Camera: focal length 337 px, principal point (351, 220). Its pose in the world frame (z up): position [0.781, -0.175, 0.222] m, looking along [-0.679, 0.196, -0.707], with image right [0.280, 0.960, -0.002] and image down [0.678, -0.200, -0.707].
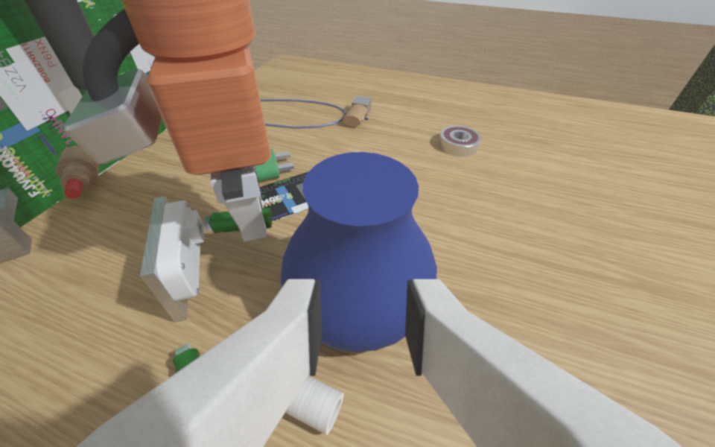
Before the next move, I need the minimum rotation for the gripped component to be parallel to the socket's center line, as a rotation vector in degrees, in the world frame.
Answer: [-2, 0, 11]

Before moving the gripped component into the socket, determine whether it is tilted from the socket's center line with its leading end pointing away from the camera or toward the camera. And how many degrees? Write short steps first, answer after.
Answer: If it were straight, the gripped component would be seen about 78° from end-on
It's seen about 69° from end-on
Its rear end leans 78 - 69 = 9° toward the camera, so its leading end points away from the camera
=> 9° away

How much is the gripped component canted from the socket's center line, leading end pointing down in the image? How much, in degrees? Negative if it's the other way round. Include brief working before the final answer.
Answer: Leading end at (206, 223)
30 mm back along its center line: (244, 220)
If it were straight, that would be at (245, 215)
The difference has a component of 4.1 px down in the image
At about 1.27 px/mm, that's 4.1 / 1.27 = 3.2 mm
Its rear end leans asin(3.2 / 30) = 6° that way, so its leading end points up in the image
=> -6

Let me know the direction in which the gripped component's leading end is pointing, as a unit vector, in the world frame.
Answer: [-0.20, -0.98, -0.03]

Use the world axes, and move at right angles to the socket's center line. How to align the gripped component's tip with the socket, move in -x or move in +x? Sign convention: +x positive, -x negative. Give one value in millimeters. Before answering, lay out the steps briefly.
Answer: Move down in the image ≈ 1.0 mm, along [0.67, 0.00, -0.74]
Move away from the camera ≈ -8.1 mm, along [-0.74, 0.00, -0.67]
x: 1.0 × 0.67 + -8.1 × -0.74 = 6.7 mm
=> 6.7

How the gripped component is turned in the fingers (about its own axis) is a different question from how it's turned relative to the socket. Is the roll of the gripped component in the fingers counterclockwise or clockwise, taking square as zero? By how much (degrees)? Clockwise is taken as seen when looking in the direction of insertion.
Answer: Can't tell exactly from this view: somewhere between 22° clockwise and 22° counterclockwise. I'd look again from closer, or from another side.

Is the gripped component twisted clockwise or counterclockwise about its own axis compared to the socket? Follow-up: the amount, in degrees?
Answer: Can't tell exactly from this view: probably between 35° clockwise and 9° counterclockwise. A closer look or another angle would help.

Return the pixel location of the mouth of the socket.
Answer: (199, 226)

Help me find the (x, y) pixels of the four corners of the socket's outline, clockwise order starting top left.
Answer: (198, 217), (201, 226), (201, 234), (197, 226)

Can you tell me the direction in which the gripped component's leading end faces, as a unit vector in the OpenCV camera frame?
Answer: [-1.00, 0.08, -0.04]

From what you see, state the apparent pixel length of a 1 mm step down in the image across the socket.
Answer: 1.3

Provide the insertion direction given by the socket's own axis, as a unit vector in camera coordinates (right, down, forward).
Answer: [-0.96, 0.20, -0.20]

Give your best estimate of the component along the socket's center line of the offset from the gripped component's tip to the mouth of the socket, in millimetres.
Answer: 2.9

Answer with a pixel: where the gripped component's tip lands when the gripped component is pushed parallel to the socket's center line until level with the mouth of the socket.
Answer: (202, 224)
